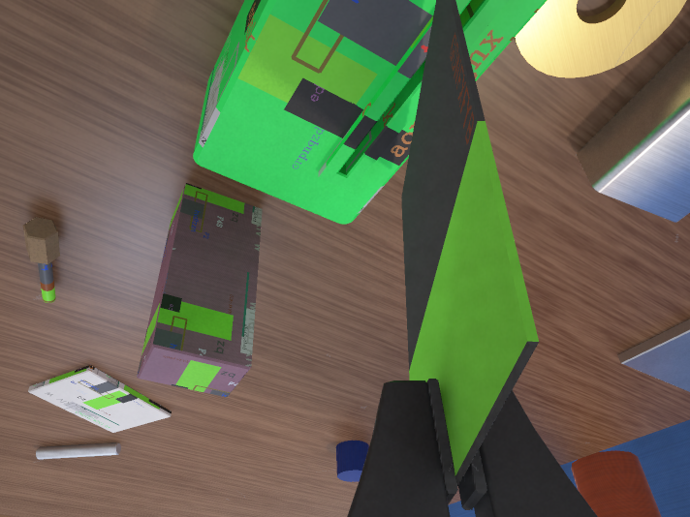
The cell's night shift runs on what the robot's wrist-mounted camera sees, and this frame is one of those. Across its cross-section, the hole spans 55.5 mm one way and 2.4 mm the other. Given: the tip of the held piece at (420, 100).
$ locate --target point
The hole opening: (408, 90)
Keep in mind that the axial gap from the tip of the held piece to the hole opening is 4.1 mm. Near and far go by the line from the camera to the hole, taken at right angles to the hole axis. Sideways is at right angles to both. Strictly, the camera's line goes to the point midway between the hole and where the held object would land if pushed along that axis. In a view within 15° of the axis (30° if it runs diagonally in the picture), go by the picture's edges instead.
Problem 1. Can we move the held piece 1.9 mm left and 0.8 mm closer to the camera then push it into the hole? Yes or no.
No. Swing the held piece's back end 3.8° right and 4.9° farther from the camera, pivoting on its tip. Twist it 29.3° clockwise, as seen from its back end. Then make that move, and push it straight in.
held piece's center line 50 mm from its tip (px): (436, 260)
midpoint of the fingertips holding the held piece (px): (440, 390)
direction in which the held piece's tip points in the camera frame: [0.09, -0.75, 0.66]
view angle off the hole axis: 32.8°
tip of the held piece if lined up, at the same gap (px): (411, 100)
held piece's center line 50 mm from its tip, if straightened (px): (461, 273)
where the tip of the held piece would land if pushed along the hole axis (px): (418, 90)
